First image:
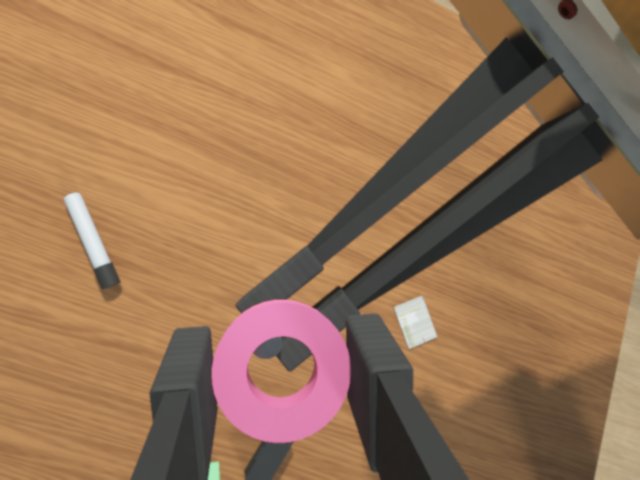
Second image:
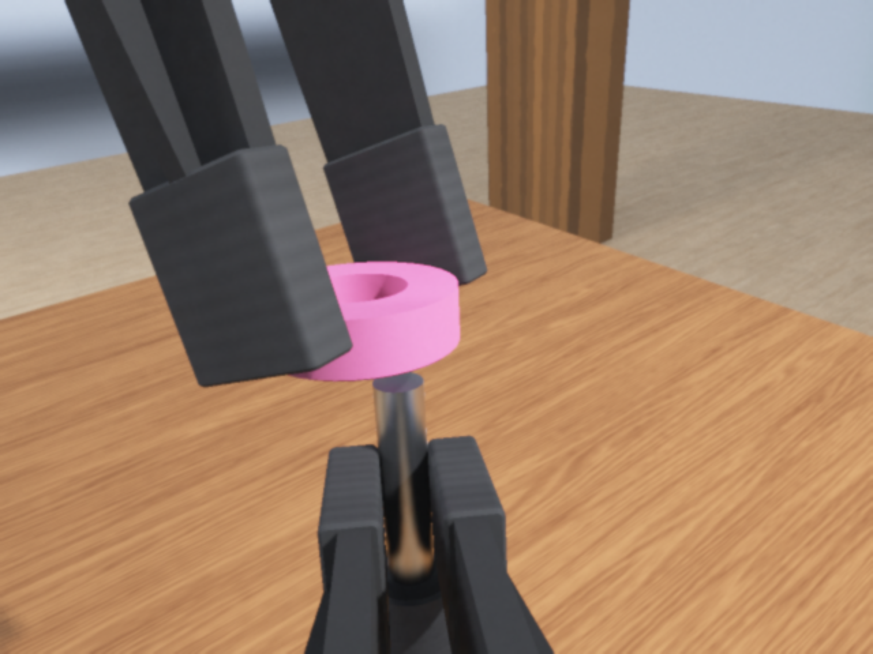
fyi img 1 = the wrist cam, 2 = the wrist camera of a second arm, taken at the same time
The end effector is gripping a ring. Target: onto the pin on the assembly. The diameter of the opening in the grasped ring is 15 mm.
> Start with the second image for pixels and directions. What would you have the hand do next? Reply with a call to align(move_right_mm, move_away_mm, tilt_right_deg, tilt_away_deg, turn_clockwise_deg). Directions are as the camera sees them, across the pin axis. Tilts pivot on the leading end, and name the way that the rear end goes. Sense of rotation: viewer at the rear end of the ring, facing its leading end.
align(5.0, 0.3, 0, 0, 0)
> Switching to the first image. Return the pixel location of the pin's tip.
(266, 342)
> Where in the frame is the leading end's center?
(281, 364)
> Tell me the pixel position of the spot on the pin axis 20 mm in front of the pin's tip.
(266, 358)
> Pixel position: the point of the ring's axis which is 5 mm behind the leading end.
(281, 368)
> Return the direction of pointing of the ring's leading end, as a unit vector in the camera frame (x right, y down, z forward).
[-0.11, 0.05, 0.99]
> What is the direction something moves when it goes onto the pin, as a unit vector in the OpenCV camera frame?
[-0.11, 0.05, 0.99]
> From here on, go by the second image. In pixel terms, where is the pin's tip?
(398, 381)
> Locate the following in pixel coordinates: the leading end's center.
(360, 341)
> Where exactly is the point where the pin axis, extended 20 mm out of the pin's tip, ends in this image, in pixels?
(388, 252)
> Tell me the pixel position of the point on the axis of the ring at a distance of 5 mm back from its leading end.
(357, 309)
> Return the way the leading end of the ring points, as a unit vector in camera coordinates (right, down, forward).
[0.05, 0.94, 0.33]
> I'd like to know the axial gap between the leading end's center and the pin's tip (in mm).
7.0 mm
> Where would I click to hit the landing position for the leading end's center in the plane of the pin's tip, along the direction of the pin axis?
(364, 385)
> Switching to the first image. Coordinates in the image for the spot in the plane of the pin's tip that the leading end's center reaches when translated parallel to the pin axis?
(280, 358)
